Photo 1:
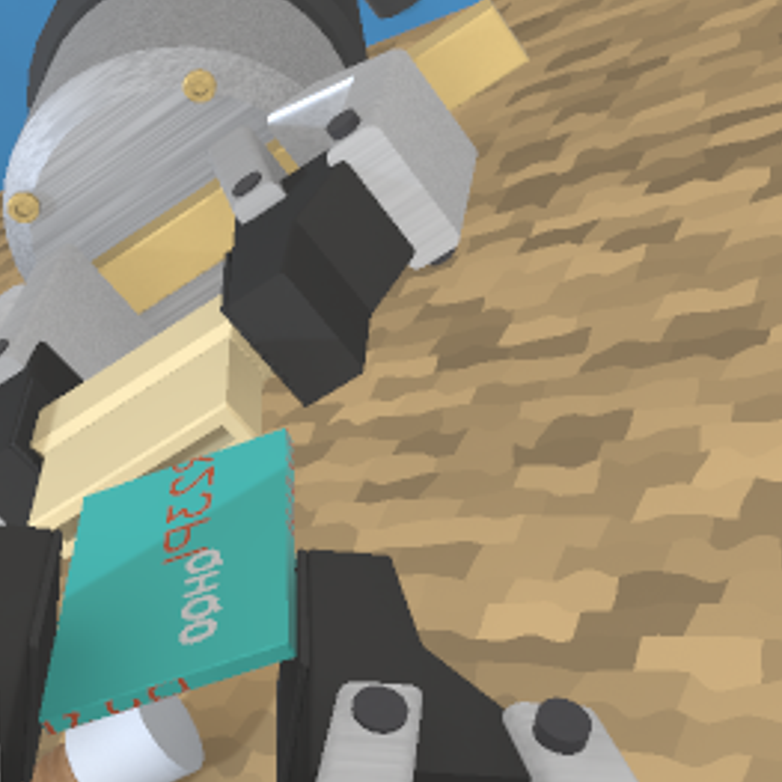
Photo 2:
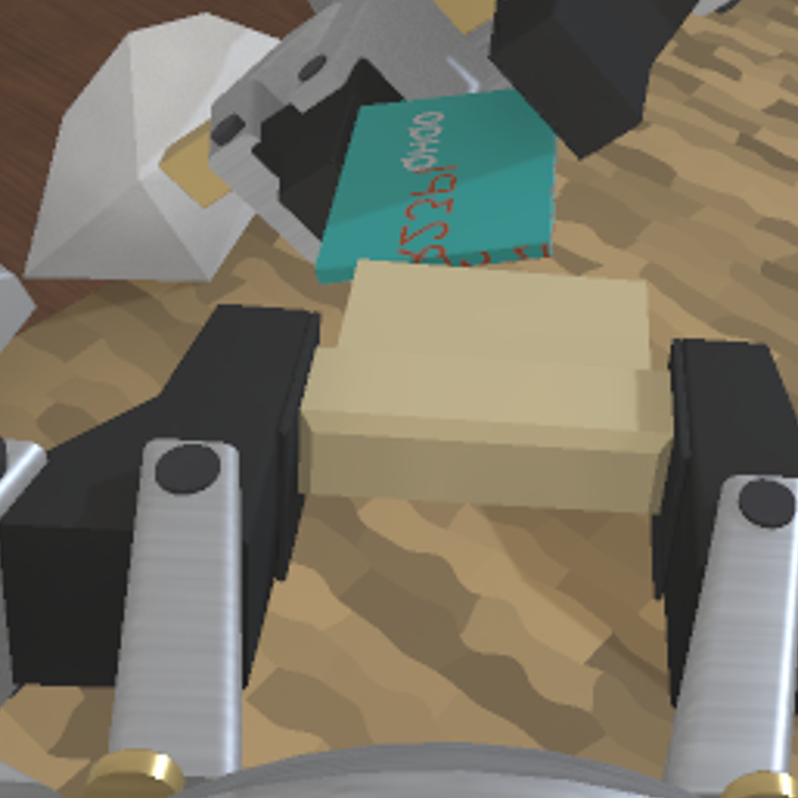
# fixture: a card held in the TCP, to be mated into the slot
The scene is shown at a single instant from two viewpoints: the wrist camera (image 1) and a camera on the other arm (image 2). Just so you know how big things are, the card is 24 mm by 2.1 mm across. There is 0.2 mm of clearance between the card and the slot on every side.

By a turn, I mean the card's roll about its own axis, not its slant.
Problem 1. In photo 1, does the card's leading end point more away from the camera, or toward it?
away

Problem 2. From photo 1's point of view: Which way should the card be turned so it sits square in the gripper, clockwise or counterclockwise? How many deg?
clockwise, 29°

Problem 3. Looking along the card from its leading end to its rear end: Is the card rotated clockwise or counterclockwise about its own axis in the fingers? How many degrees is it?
clockwise, 29°

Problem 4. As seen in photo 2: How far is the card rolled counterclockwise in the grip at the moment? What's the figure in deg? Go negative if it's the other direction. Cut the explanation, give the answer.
-29

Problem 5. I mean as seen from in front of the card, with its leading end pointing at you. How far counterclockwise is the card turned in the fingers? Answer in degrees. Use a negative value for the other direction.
-29
